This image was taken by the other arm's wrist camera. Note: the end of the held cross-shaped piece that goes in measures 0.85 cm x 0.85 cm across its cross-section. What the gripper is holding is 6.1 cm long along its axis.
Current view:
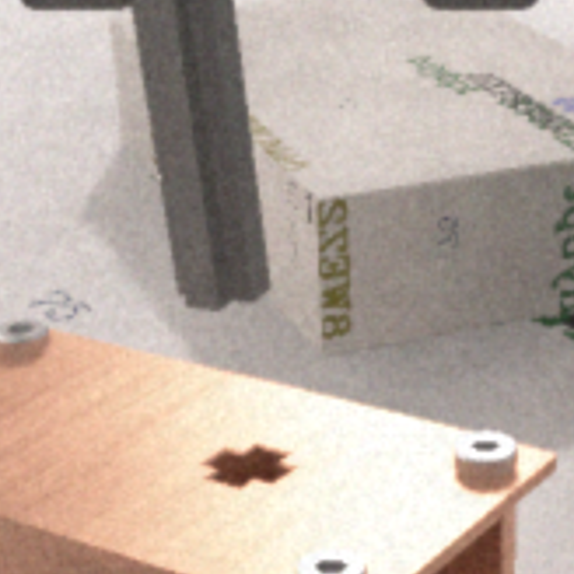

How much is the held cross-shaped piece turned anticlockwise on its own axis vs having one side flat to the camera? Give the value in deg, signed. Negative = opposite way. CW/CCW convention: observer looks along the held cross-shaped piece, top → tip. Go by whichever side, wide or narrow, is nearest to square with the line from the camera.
-33
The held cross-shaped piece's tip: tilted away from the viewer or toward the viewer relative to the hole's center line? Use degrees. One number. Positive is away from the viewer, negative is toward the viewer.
2
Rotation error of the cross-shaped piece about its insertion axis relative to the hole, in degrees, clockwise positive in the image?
-7
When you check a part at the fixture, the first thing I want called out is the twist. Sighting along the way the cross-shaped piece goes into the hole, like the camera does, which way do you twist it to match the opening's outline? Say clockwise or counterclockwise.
clockwise
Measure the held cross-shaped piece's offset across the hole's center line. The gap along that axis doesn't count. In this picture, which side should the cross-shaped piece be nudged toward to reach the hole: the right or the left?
It should be nudged toward the right.
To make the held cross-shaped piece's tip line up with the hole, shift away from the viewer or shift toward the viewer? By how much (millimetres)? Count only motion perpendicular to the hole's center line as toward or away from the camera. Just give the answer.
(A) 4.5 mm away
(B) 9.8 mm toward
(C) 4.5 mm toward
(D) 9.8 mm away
A
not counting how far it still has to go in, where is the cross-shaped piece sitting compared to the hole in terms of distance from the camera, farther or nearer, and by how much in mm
nearer, 4.5 mm
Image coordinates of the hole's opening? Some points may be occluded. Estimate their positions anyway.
(248, 465)
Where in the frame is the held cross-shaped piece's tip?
(224, 291)
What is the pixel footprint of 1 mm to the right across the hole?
9.4
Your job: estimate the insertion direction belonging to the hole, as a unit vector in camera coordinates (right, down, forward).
[0.04, 0.83, 0.56]
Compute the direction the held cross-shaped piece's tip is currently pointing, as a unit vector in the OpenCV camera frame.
[0.11, 0.80, 0.59]
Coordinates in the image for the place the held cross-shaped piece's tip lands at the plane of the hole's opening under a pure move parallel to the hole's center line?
(238, 485)
